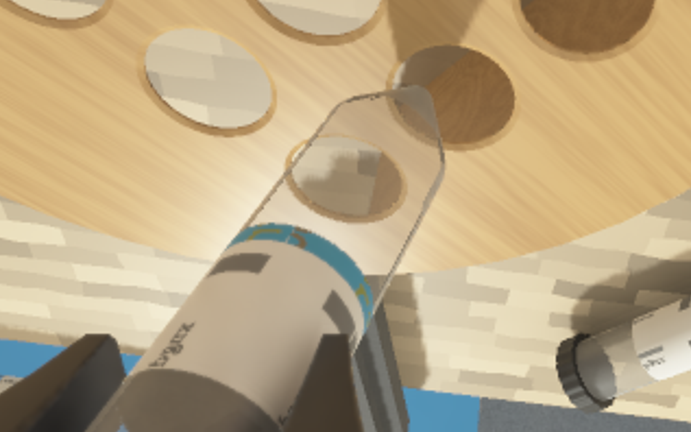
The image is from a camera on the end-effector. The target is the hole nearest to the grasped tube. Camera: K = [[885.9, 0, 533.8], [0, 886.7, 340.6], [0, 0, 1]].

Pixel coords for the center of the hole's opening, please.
(453, 99)

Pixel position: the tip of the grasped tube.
(418, 99)

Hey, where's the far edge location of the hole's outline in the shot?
(445, 145)

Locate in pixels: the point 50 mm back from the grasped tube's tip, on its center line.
(326, 244)

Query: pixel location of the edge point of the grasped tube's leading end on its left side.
(404, 94)

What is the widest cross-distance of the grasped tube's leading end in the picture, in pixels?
30 px

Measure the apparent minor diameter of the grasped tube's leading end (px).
24 px

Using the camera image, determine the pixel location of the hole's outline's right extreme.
(513, 111)

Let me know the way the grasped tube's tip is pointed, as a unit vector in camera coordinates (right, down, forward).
[0.21, -0.67, 0.71]

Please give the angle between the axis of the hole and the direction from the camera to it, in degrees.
40°

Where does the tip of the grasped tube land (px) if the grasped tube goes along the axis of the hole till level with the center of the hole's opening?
(419, 96)

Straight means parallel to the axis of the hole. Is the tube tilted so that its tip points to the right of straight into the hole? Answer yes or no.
yes

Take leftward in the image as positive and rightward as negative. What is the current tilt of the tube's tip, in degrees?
-12°

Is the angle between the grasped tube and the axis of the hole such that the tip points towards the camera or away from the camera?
away
